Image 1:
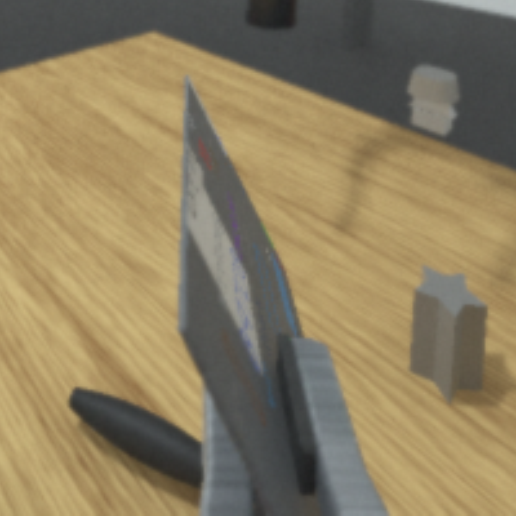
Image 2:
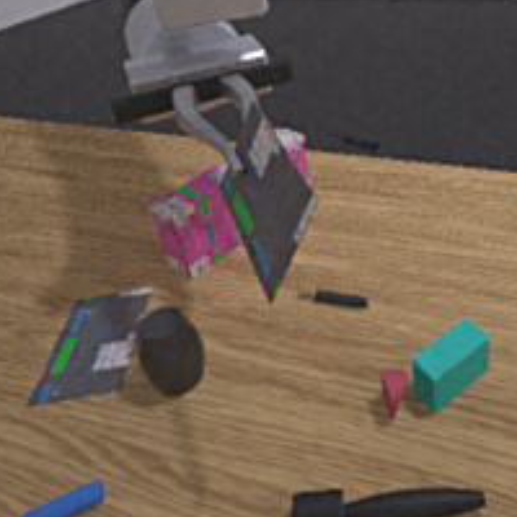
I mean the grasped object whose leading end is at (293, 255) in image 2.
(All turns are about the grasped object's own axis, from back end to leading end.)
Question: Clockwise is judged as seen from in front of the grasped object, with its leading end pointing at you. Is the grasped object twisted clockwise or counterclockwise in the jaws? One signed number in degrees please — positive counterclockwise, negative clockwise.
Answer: -29
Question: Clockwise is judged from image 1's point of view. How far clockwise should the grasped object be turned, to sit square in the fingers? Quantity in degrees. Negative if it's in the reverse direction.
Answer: +29
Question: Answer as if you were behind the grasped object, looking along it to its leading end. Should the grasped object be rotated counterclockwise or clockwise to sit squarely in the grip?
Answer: clockwise
